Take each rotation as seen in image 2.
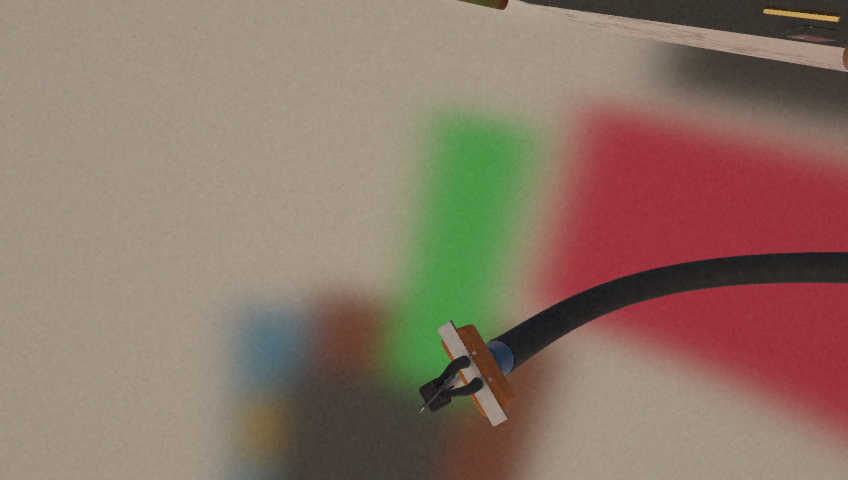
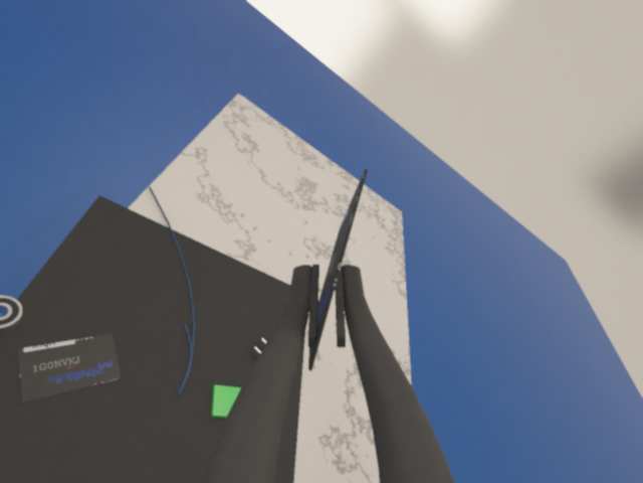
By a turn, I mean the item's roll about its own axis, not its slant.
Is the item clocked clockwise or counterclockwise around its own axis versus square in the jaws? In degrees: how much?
clockwise, 16 degrees
